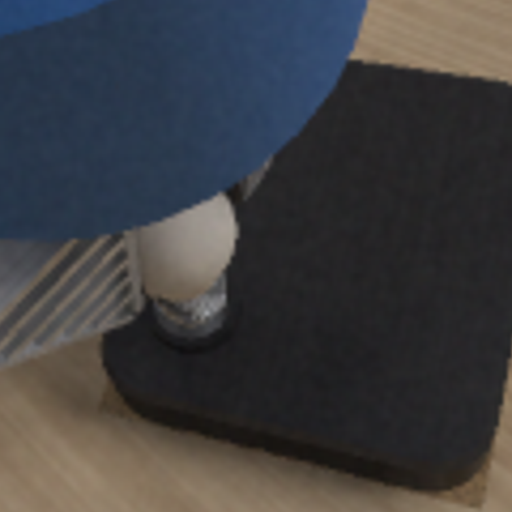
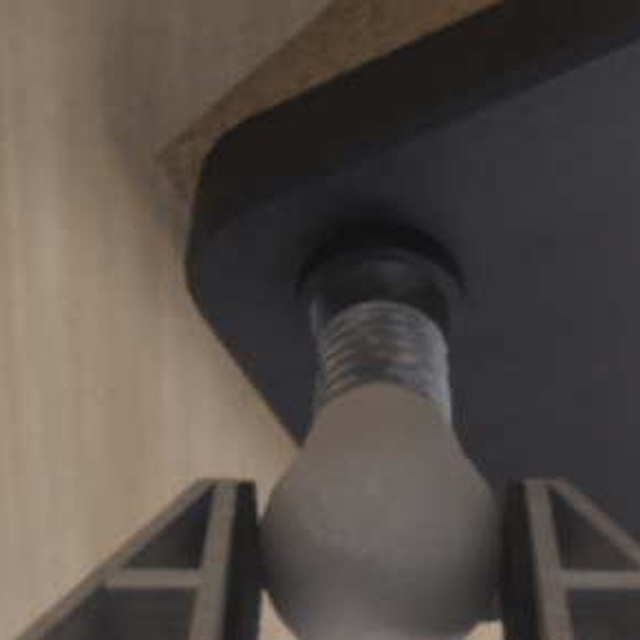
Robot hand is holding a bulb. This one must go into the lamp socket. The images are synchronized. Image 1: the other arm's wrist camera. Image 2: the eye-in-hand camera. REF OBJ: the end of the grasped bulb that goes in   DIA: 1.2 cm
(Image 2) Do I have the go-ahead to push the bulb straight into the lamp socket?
Yes. It's lined up and straight, so push it straight in.
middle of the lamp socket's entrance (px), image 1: (192, 301)
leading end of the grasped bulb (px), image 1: (191, 293)
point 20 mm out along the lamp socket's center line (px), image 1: (174, 254)
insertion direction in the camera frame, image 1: [0.24, 0.43, 0.87]
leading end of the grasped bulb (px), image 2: (381, 350)
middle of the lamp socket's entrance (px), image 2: (380, 319)
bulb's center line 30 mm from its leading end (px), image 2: (381, 600)
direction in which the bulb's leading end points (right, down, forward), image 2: [0.00, -0.70, 0.71]
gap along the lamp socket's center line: 4.0 mm
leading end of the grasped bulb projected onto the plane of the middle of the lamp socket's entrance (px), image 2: (381, 323)
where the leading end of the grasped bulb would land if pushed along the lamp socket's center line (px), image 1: (194, 302)
